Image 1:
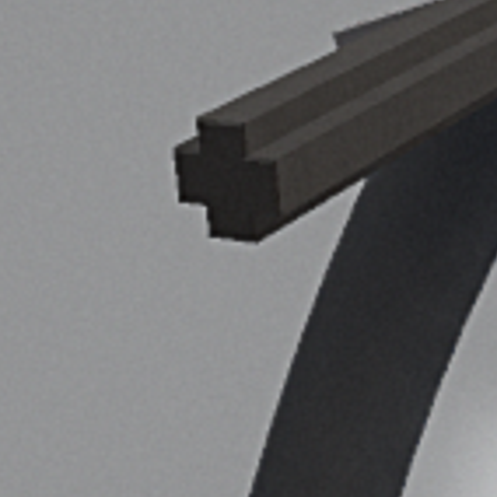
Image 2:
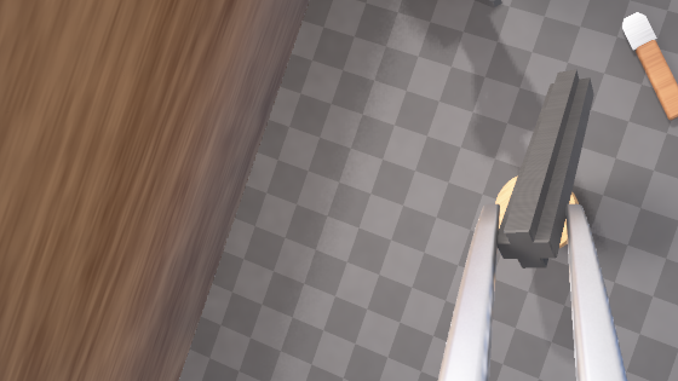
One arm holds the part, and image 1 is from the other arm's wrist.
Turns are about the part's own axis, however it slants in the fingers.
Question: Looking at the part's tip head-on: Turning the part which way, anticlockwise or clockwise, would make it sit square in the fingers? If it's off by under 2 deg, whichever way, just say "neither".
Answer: anticlockwise
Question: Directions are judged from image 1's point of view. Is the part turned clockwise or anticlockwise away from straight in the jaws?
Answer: clockwise
